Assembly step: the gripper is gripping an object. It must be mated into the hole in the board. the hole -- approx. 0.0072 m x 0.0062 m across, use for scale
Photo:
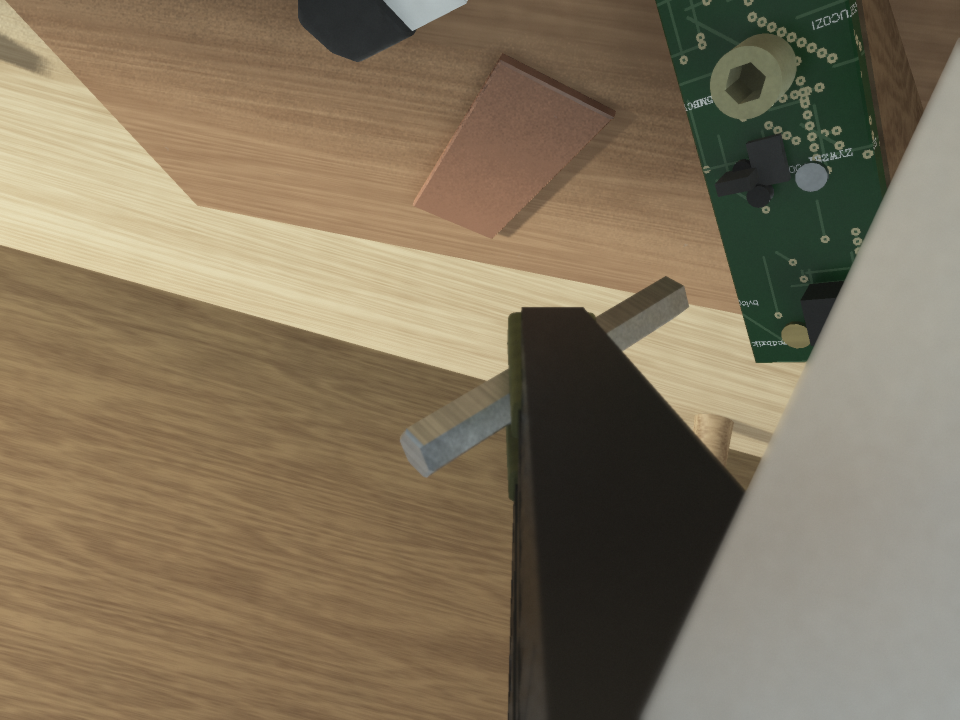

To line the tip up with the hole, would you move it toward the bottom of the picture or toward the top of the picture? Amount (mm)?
16.9 mm up
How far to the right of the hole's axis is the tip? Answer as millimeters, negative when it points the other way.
+8.1
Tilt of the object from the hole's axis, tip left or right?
right
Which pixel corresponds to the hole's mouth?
(744, 83)
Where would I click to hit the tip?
(672, 295)
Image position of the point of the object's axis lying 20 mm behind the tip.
(578, 353)
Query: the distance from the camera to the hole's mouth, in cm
12.9 cm
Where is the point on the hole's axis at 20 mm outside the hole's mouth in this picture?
(702, 120)
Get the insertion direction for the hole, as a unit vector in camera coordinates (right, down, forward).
[0.58, -0.55, 0.60]
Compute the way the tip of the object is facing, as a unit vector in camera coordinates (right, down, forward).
[0.77, -0.43, 0.48]
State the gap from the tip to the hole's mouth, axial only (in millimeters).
42.0
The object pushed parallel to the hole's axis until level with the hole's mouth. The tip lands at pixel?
(762, 186)
